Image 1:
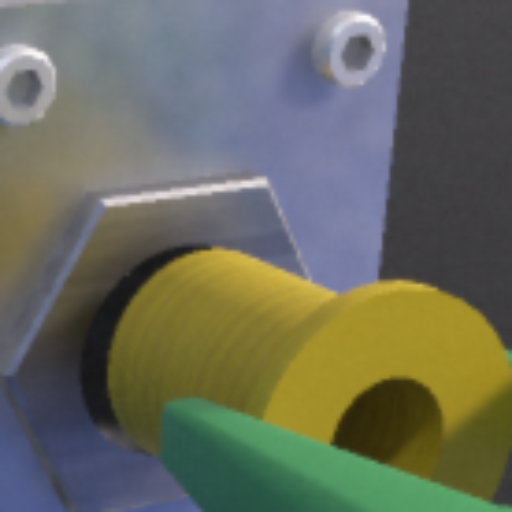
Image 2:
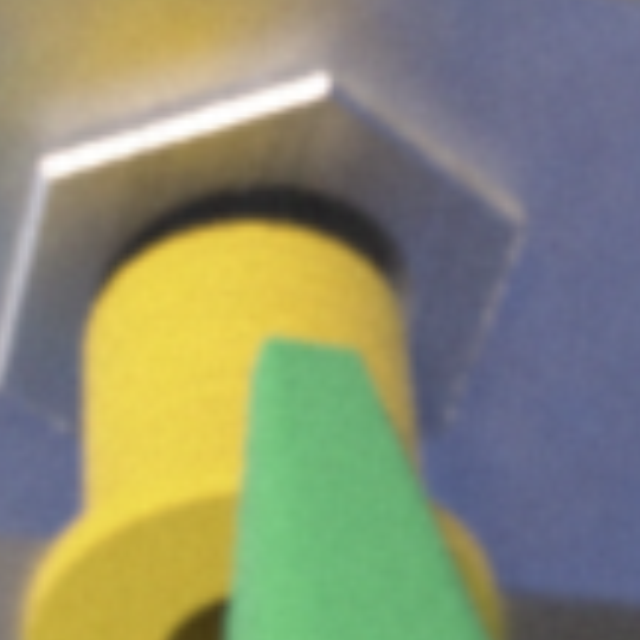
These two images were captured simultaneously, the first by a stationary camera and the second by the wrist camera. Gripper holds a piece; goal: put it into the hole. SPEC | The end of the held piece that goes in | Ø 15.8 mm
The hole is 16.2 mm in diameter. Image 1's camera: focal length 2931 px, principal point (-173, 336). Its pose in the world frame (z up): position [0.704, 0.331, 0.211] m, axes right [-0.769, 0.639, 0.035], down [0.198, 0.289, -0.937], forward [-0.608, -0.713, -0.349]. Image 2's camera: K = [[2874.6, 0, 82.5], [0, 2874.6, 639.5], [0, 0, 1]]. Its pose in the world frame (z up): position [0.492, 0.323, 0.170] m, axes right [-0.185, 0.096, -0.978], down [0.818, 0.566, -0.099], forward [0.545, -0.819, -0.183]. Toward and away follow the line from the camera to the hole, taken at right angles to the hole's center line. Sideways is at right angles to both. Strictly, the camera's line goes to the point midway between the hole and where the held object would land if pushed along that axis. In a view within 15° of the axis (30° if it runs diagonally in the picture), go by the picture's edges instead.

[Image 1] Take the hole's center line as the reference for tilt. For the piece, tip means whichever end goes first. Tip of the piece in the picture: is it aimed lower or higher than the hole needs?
lower
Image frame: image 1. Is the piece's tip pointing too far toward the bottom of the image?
Yes
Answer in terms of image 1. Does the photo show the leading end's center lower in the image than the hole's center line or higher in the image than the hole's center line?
higher
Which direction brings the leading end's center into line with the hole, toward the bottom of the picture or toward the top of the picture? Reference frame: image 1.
down
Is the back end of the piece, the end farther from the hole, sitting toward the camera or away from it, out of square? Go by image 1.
Toward the camera
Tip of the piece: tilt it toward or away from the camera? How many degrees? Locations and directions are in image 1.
Toward, 1.7°
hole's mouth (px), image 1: (175, 350)
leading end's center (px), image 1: (201, 355)
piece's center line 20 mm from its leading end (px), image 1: (375, 439)
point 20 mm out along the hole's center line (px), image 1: (342, 448)
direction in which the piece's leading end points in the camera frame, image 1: [-0.46, -0.27, 0.84]
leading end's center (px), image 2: (245, 352)
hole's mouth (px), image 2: (253, 312)
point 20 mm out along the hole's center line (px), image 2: (295, 596)
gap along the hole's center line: 3.2 mm
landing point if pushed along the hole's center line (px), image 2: (239, 310)
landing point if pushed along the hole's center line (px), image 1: (175, 341)
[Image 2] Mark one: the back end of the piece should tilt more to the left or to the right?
right
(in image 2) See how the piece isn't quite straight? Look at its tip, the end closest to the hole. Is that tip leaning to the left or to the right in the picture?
Right
